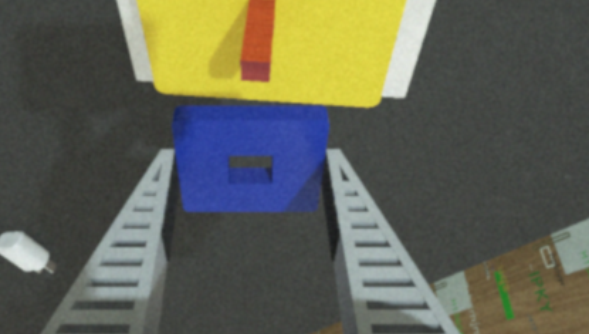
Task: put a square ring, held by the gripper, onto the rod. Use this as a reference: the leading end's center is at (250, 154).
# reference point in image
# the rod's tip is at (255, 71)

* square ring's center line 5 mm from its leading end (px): (250, 169)
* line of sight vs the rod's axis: 48 degrees
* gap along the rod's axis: 26 mm
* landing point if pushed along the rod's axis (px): (257, 83)
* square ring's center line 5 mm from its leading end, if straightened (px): (248, 170)
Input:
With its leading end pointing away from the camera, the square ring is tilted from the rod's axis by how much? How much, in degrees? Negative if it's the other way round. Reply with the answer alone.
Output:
6
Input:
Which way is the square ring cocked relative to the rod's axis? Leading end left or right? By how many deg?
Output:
left, 5 degrees
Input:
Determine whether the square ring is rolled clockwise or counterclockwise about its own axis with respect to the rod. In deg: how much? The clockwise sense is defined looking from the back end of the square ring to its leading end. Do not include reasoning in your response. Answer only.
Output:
0 degrees
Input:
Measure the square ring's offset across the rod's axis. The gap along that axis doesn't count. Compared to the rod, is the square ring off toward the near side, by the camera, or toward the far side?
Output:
Toward the far side, 5 mm.
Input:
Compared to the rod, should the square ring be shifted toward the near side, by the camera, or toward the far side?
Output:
Toward the near side, 5 mm.
